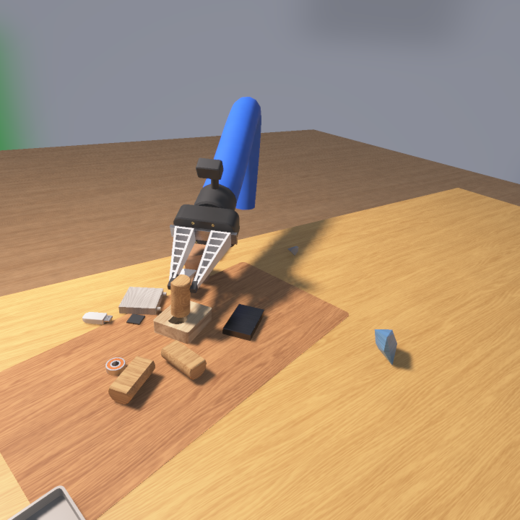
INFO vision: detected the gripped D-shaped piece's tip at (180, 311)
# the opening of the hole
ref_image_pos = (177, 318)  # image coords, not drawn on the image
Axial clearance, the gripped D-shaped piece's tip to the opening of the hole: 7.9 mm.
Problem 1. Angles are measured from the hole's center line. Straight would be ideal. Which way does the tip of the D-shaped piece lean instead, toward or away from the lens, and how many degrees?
Away from the lens, 5°
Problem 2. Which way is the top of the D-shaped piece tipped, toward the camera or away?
toward
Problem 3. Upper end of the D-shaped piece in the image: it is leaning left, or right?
right
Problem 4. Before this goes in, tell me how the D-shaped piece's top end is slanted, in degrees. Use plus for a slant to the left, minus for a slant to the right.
-2°
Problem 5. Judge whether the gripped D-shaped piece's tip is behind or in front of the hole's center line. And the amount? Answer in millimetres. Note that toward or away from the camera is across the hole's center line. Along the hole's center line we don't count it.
Unclear from this view: probably between 1 mm in front and 10 mm behind. I'd look again from closer, or from another side.
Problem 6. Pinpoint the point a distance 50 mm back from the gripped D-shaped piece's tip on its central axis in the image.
(180, 285)
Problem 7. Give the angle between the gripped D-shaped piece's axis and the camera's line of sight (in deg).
49°
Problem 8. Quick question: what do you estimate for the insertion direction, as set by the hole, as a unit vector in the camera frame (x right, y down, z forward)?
[-0.06, 0.88, 0.47]
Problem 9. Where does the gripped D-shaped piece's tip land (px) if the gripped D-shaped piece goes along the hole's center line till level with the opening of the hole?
(180, 315)
